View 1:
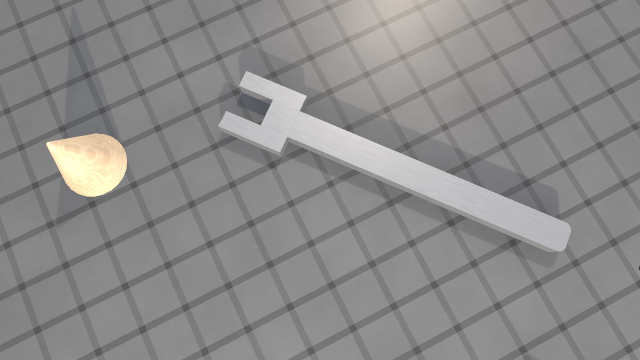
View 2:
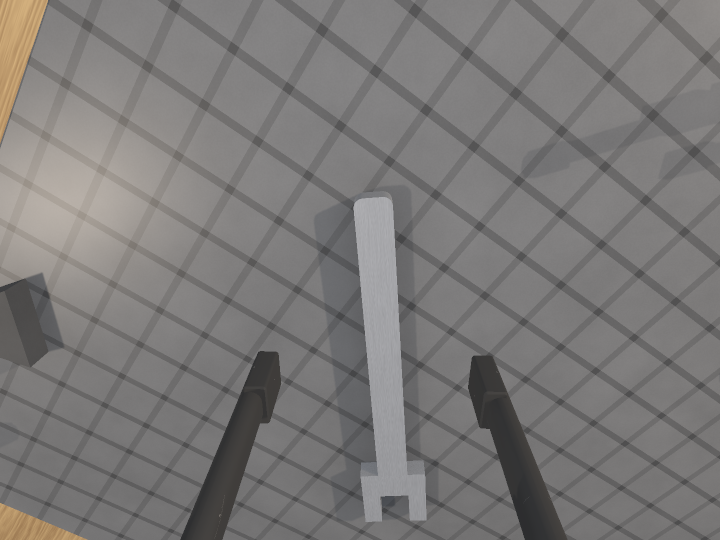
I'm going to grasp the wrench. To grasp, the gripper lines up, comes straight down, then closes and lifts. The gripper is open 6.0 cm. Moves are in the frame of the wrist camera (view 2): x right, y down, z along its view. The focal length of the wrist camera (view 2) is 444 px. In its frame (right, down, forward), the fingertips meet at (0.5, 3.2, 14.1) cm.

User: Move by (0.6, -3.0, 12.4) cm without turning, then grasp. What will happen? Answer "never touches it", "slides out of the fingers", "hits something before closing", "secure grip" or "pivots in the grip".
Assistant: pivots in the grip

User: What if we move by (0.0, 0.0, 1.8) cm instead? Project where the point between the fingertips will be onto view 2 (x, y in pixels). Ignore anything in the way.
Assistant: (372, 358)

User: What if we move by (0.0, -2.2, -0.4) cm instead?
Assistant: (374, 301)
